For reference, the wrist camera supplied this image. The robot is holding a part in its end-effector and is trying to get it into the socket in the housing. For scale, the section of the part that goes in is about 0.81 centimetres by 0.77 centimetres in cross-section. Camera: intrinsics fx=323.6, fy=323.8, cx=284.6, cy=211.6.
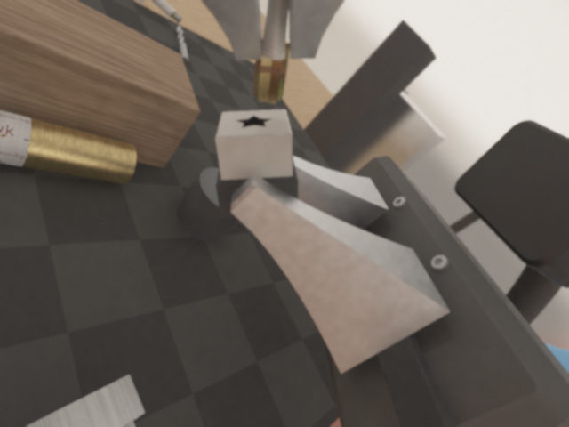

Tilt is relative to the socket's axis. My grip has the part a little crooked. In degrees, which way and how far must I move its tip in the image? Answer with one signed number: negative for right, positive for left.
-9°
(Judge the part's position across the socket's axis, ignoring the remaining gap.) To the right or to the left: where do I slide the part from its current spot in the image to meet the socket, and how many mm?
To the left, 3.9 mm
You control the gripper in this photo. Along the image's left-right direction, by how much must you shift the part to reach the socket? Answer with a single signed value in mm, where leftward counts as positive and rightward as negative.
+3.9 mm
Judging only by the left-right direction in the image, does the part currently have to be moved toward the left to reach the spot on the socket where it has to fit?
Yes
